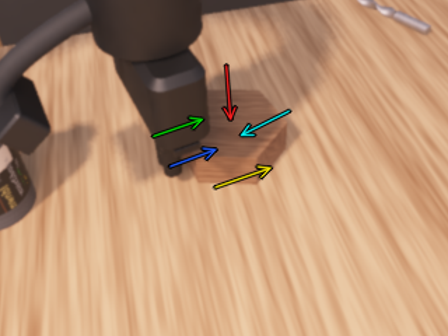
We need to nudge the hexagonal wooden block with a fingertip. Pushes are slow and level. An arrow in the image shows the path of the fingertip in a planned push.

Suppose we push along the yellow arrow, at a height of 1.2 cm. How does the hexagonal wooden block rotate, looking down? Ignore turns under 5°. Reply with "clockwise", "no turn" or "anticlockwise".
anticlockwise
